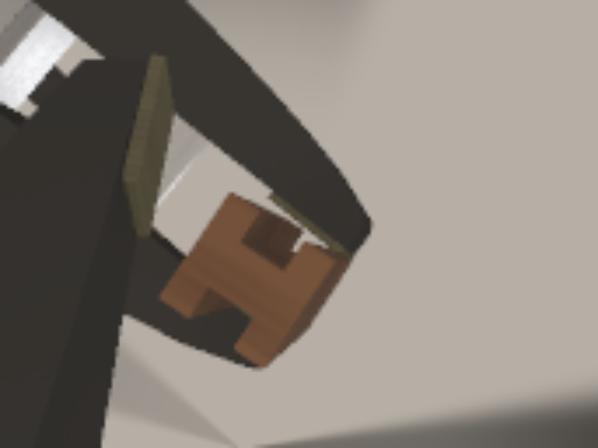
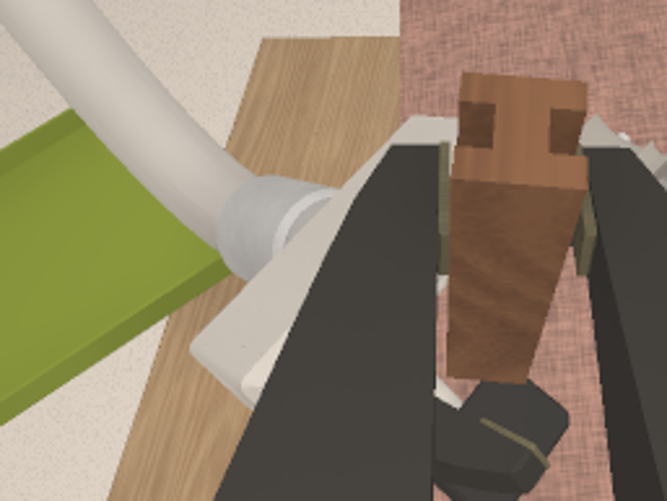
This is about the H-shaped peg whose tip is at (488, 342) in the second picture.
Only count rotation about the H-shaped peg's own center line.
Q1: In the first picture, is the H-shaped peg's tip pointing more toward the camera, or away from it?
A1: toward

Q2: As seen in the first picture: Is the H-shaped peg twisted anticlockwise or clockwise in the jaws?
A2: anticlockwise
